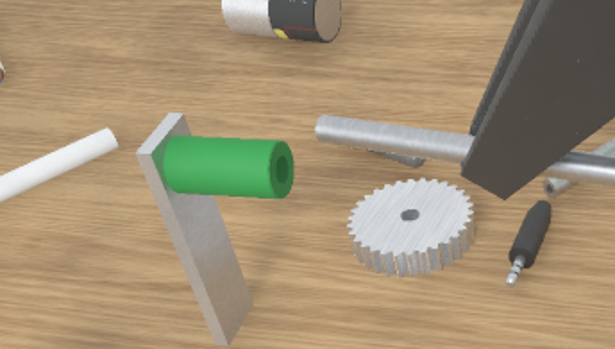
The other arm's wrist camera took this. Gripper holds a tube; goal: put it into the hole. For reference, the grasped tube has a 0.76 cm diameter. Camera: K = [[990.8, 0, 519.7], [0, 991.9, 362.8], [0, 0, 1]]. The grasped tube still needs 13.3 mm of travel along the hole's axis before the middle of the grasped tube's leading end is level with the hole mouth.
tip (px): [323, 128]
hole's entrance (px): [282, 170]
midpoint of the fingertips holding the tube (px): [485, 164]
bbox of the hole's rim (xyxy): [275, 155, 288, 184]
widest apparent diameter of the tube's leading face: 28 px
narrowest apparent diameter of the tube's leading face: 15 px
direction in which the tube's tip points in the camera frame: [-0.93, -0.20, 0.31]
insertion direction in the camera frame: [-0.97, -0.09, 0.21]
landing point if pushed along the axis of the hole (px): [278, 126]

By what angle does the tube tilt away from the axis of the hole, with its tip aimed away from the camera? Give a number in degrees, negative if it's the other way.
8

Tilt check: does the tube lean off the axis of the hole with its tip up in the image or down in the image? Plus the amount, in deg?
up, 5°

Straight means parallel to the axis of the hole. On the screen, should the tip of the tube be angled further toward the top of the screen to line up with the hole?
No

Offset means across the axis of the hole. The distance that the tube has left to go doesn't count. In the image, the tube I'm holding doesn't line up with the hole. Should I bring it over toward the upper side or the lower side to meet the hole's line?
lower

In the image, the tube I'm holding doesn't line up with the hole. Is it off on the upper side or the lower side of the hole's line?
upper

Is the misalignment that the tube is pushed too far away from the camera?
No

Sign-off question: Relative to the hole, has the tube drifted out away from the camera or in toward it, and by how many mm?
In toward the camera, 2.3 mm
